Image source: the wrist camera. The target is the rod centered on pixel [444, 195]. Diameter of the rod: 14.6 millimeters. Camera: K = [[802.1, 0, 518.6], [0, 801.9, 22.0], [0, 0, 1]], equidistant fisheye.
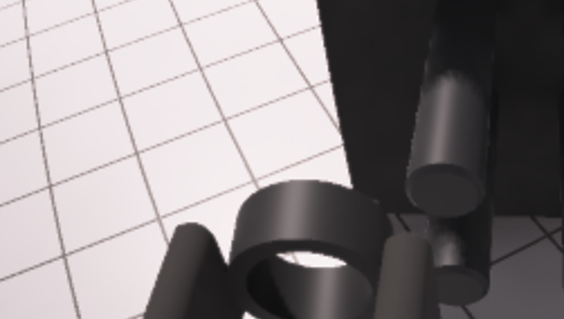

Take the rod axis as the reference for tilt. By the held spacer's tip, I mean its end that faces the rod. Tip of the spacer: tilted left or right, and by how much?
Left by 6°

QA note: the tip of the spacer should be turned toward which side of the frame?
Right

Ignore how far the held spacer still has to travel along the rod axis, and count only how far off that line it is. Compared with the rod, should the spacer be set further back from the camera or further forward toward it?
Further back

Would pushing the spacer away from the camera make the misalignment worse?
No

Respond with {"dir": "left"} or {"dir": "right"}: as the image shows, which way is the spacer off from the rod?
{"dir": "left"}
